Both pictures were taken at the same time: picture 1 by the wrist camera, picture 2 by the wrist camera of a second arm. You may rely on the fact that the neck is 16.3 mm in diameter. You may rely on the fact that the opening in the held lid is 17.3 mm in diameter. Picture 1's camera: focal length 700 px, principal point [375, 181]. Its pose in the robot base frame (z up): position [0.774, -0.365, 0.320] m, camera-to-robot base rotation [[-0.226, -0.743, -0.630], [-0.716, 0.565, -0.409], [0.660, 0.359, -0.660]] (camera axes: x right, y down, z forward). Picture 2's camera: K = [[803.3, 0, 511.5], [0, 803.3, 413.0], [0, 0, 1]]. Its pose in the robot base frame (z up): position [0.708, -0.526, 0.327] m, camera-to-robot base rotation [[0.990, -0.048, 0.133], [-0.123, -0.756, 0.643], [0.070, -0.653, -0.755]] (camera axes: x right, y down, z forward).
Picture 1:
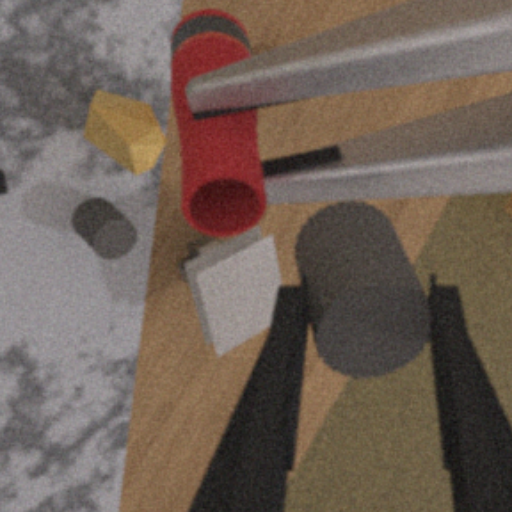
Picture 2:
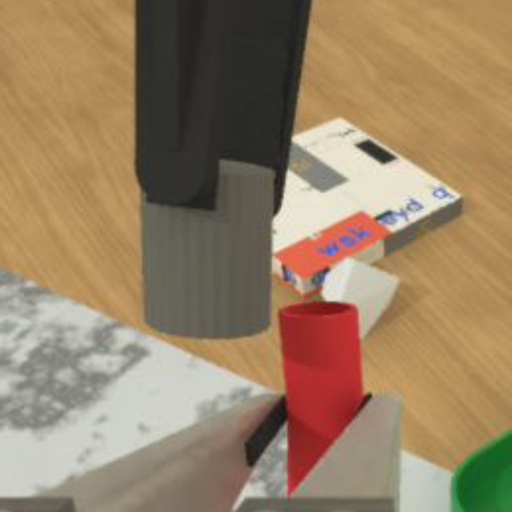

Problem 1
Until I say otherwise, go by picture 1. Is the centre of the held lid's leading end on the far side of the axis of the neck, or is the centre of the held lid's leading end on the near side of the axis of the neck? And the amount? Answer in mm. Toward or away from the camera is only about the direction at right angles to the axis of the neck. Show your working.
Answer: Picture 1: leading end at [345, 245], neck at [225, 206]
Picture 2: leading end at [208, 321], neck at [318, 308]
Let g be the gap along the axis, d the offset away from picture 1's camera, and s the offset to the right in picture 1
s ≈ 22.1 mm
In picture 1 it looks 10.3 mm out along the axis: 0.62 g + 0.78 d - 0.1 s = 10.3
In picture 2 it looks -1.3 mm out along the axis: 0.98 g + 0.05 d - 0.2 s = -1.3
Solving: g = 2.5 mm, d = 14.1 mm
=> 14.1 mm to the far side
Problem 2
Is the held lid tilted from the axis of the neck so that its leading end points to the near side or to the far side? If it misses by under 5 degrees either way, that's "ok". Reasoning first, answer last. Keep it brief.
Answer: Leading end at [345, 245]
20 mm back along its center line: [366, 305]
If it were straight, that would be at [365, 316]
The difference has a component of 9.7 px to the near side
At about 3.64 px/mm, that's 9.7 / 3.64 = 2.7 mm
Its tail end leans asin(2.7 / 20) = 8° that way, so its leading end points to the far side
=> Far side
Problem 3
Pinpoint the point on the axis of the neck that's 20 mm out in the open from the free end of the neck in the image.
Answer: [231, 278]
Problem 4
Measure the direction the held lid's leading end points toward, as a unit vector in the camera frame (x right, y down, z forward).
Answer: [-0.23, -0.48, 0.85]
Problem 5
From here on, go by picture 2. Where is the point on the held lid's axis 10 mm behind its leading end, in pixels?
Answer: [208, 267]
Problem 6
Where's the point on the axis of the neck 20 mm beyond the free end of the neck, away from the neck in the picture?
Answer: [309, 210]
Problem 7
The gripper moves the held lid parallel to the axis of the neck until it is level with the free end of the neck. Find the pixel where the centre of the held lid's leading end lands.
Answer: [210, 334]
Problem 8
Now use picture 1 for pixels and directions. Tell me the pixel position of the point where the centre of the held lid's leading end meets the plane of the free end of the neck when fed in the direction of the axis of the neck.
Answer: [343, 237]
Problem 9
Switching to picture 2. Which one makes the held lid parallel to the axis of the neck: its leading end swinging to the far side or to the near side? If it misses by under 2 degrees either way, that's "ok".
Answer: Near side
